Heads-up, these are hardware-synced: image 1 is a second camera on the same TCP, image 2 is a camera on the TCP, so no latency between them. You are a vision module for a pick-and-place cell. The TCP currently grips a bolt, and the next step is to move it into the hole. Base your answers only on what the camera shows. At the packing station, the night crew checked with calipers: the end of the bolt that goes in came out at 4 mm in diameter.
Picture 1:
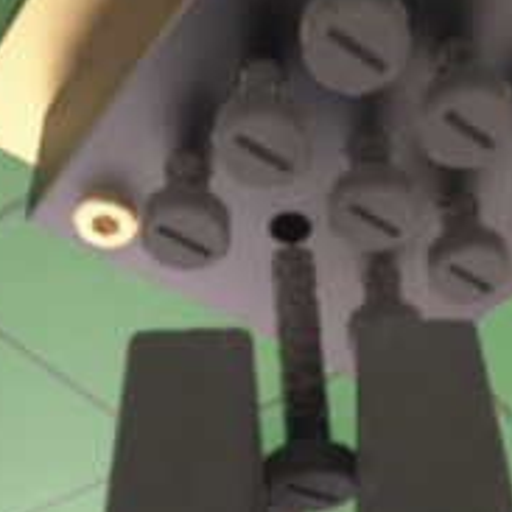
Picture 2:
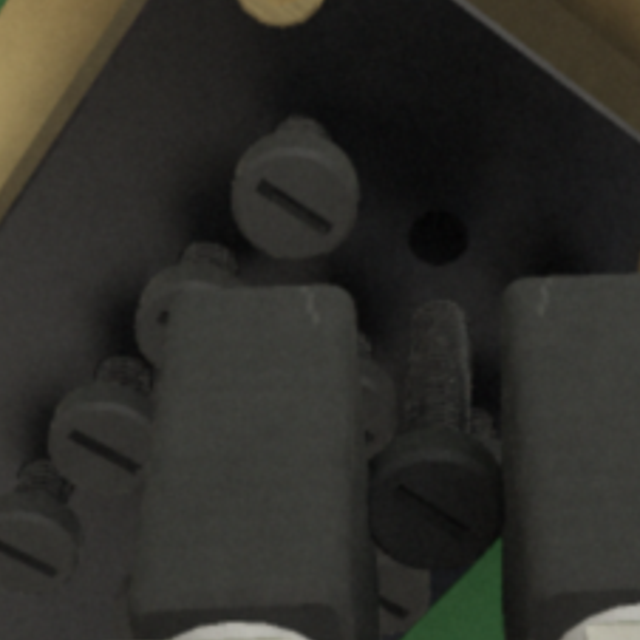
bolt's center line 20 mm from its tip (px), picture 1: (309, 453)
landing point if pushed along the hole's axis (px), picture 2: (438, 275)

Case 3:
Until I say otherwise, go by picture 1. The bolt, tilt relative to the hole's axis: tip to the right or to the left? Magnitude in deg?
left, 2°

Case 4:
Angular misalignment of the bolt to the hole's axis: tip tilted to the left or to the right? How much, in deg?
left, 2°
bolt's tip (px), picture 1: (292, 257)

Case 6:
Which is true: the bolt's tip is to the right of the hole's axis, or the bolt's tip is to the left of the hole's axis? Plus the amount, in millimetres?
0 mm
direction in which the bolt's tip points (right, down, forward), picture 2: [-0.02, -0.51, 0.86]
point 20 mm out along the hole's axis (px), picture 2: (447, 399)
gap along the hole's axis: 7 mm
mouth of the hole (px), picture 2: (438, 238)
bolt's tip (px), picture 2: (440, 326)

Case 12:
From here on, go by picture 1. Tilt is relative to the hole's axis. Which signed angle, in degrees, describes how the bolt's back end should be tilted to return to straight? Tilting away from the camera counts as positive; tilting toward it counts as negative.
-6°

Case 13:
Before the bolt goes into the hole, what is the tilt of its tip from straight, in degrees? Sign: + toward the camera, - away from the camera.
+6°
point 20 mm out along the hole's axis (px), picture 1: (296, 392)

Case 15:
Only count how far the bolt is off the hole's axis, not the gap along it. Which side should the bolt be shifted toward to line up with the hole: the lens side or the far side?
the far side

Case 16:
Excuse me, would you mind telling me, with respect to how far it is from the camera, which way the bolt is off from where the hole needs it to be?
Too near the camera
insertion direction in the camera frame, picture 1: [-0.06, -0.82, 0.57]
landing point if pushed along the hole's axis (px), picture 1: (290, 204)
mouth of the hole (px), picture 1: (290, 228)
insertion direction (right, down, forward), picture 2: [-0.06, -0.59, 0.80]

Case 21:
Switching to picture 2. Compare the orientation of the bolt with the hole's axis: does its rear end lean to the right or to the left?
left

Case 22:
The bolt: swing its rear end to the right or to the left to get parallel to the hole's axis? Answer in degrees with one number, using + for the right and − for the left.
2
